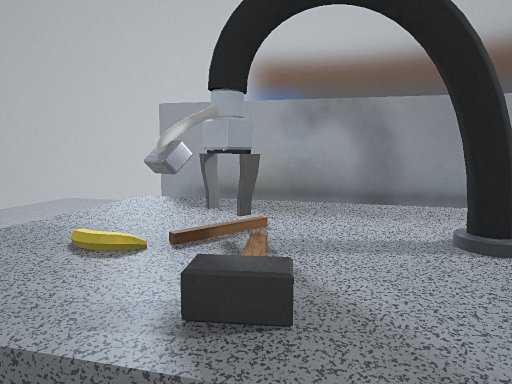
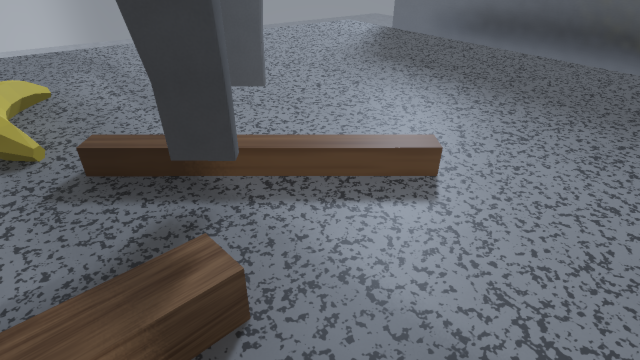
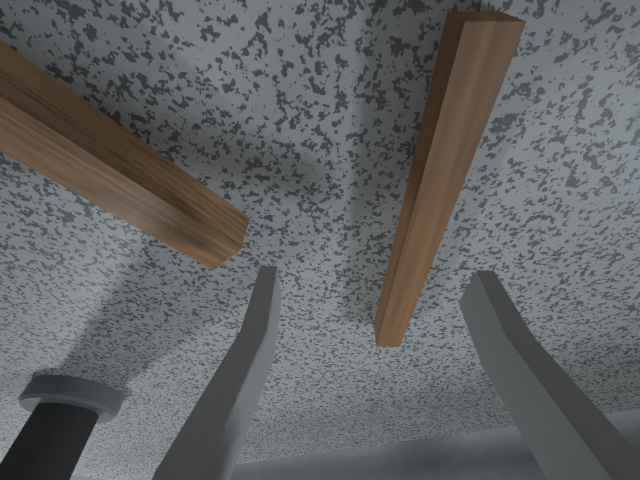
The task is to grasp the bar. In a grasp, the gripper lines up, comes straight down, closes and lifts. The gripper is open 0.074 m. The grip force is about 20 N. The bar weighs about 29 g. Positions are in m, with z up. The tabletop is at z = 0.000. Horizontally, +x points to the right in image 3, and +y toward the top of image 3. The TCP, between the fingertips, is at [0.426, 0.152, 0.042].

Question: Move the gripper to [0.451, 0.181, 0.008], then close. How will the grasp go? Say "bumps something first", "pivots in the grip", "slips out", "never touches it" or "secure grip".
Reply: secure grip
